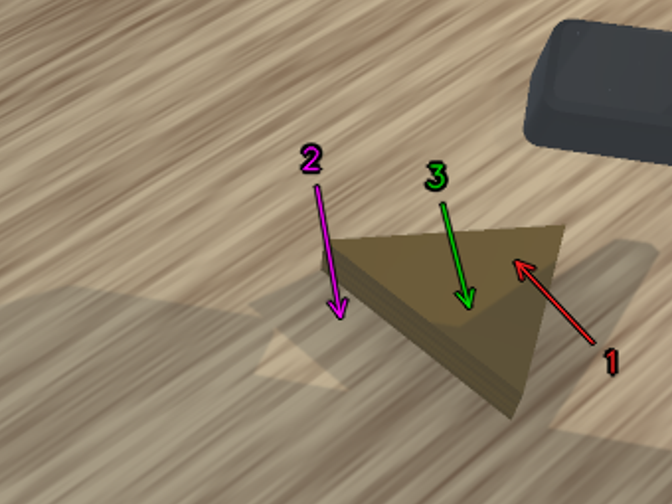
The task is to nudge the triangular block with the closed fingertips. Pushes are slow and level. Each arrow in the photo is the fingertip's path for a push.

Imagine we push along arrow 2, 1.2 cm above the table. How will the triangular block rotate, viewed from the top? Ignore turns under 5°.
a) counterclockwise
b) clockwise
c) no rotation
a
